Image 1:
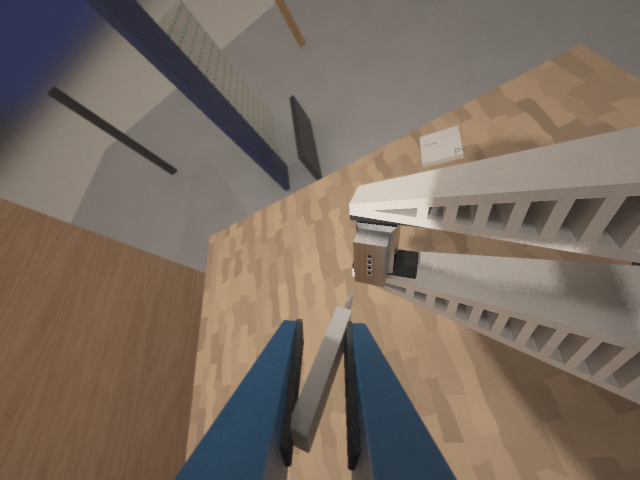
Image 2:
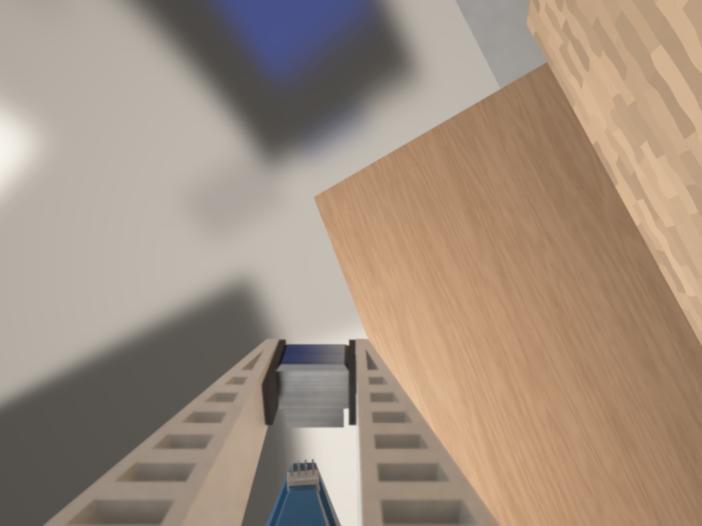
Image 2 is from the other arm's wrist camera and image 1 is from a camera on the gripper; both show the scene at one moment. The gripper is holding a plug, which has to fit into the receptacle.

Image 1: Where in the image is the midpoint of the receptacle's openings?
[369, 265]

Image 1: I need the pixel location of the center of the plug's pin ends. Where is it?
[351, 300]

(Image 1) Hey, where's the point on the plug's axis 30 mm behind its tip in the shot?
[303, 427]

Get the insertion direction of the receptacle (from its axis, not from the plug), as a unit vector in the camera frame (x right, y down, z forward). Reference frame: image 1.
[0.37, -0.59, 0.71]

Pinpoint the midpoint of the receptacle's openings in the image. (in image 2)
[317, 415]

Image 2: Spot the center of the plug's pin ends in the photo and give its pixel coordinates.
[301, 460]

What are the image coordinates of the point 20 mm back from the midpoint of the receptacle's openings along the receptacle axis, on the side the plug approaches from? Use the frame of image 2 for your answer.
[318, 460]

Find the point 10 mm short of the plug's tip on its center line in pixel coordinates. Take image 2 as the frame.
[303, 481]

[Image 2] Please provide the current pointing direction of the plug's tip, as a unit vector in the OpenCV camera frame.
[0.00, -0.95, -0.32]

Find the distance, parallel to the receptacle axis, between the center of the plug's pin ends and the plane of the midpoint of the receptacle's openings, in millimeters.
20.2 mm

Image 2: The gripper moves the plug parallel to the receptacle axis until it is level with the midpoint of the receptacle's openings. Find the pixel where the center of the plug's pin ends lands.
[299, 415]

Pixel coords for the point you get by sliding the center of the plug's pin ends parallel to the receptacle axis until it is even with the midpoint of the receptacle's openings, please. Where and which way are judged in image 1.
[369, 252]

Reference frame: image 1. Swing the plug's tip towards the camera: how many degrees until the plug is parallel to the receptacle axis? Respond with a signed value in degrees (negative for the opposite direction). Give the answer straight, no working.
0

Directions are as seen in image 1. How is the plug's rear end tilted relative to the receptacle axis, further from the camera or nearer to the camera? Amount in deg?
0°

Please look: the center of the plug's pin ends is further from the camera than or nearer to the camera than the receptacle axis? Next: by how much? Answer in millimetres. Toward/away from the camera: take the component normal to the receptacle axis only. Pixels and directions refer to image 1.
Nearer, 5.8 mm

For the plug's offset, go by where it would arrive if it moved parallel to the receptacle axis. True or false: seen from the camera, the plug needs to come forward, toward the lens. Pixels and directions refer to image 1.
False

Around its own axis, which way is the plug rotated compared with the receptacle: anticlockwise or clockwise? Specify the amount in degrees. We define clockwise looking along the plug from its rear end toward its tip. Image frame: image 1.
Clockwise, 6°

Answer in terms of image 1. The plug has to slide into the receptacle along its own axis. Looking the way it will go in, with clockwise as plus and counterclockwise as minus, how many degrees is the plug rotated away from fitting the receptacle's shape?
+6°

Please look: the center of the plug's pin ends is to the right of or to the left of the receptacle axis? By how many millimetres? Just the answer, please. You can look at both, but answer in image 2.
Left, 5.9 mm

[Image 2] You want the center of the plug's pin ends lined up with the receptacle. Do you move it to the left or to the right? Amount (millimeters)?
Right, 5.9 mm
